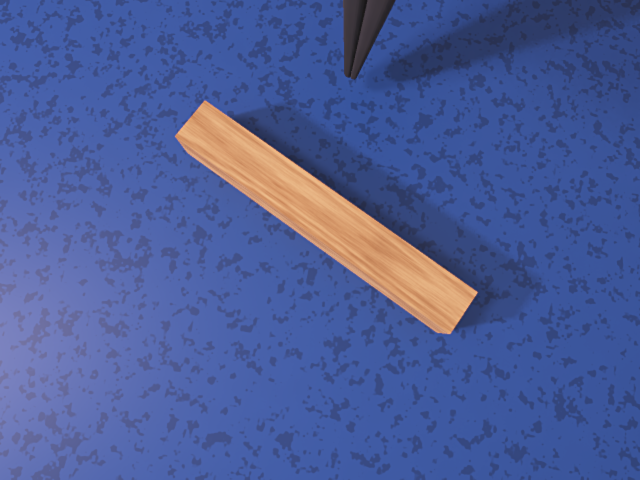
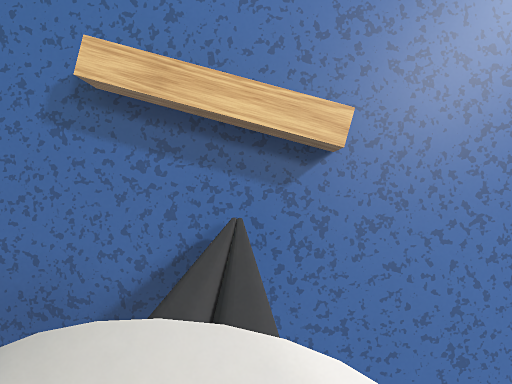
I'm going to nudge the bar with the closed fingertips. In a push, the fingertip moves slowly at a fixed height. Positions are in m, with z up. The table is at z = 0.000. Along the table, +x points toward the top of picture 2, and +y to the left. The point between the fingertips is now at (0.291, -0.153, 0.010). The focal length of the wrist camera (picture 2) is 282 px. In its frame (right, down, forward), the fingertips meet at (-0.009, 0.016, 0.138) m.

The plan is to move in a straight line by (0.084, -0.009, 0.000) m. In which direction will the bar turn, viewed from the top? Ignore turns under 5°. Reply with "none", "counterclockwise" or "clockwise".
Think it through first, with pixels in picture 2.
The push goes from (237, 225) to (255, 51).
In picture 2, it goes mostly up.
The center of mass is at (216, 97).
The push's line passes right of the center of mass.
Pushing up, right of the center of mass, turns it counterclockwise.
Answer: counterclockwise
